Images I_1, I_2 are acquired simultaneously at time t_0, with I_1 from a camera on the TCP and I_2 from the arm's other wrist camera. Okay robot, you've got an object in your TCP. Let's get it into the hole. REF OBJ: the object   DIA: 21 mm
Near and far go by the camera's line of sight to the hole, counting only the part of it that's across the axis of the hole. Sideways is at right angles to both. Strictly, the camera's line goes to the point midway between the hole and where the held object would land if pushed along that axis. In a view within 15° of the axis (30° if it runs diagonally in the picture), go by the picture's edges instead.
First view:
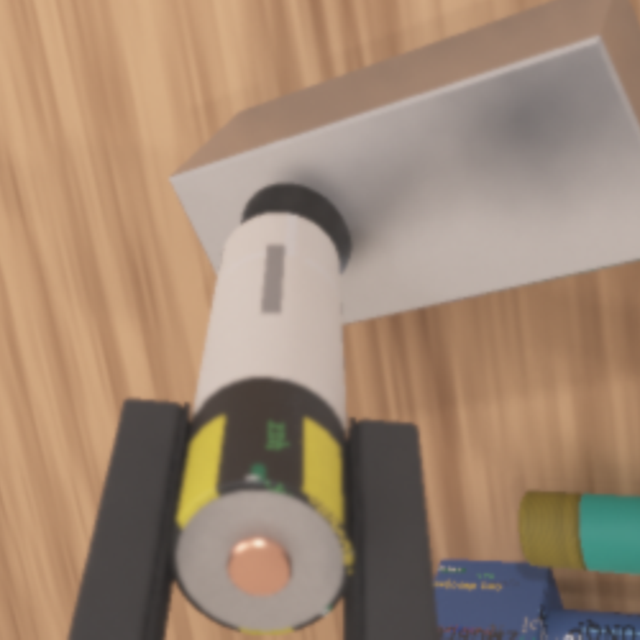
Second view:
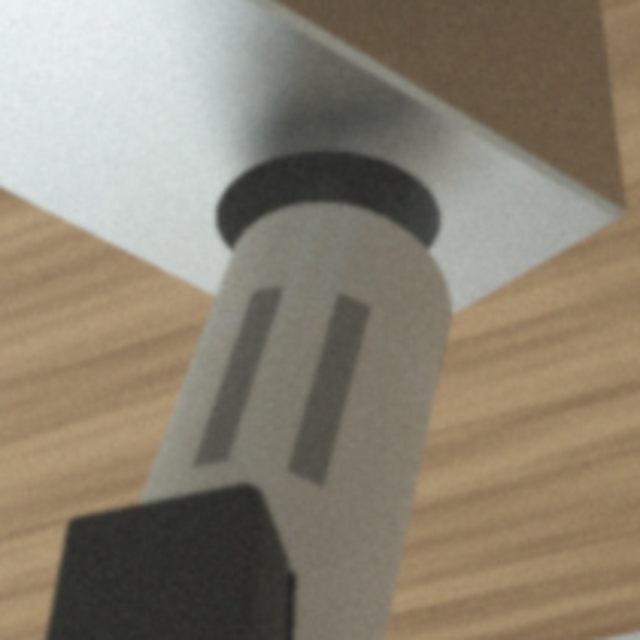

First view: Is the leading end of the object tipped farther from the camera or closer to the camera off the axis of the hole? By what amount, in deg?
13.5° farther
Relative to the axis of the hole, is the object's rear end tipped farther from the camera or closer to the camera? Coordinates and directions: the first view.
Closer
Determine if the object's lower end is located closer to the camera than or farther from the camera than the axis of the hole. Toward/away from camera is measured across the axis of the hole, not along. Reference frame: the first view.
Farther
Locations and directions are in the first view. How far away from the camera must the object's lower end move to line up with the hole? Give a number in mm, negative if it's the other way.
-0.9
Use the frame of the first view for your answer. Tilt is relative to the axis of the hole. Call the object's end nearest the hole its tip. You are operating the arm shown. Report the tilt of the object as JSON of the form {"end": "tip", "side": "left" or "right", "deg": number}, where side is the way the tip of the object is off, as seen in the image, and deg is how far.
{"end": "tip", "side": "left", "deg": 14.5}
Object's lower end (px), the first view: [279, 266]
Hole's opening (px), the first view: [295, 236]
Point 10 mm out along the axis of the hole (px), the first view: [275, 263]
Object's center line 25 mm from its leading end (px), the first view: [274, 344]
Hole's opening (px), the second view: [327, 220]
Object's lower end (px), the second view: [338, 293]
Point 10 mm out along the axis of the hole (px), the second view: [327, 309]
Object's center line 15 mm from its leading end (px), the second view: [306, 403]
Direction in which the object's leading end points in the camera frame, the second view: [0.25, -0.46, 0.85]
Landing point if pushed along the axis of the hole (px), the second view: [338, 215]
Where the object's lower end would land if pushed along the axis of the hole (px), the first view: [297, 243]
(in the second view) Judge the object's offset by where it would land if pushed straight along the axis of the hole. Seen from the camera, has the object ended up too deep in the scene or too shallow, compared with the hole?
Too shallow
